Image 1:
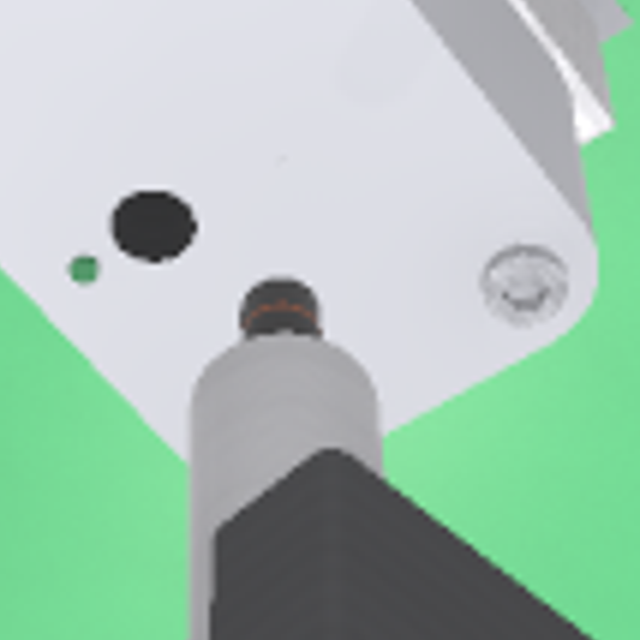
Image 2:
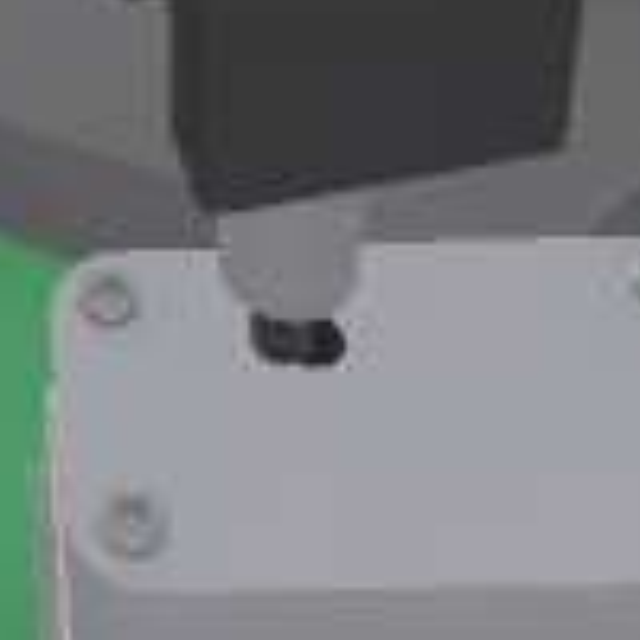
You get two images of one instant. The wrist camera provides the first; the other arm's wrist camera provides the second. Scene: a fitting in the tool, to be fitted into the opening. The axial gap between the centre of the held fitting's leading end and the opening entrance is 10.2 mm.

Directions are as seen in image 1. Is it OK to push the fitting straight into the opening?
Not yet. Shift the fitting 8 mm left and 1 mm away from the camera. Then slide it straight in.
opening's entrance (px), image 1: (153, 226)
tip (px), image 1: (280, 309)
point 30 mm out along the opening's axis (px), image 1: (136, 523)
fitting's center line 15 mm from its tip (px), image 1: (285, 453)
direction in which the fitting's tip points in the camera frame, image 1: [-0.03, -0.58, 0.82]
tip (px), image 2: (279, 340)
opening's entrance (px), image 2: (313, 340)
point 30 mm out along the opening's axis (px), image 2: (327, 112)
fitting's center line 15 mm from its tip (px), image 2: (289, 229)
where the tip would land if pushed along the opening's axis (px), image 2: (276, 412)
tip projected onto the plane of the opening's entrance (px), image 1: (279, 217)
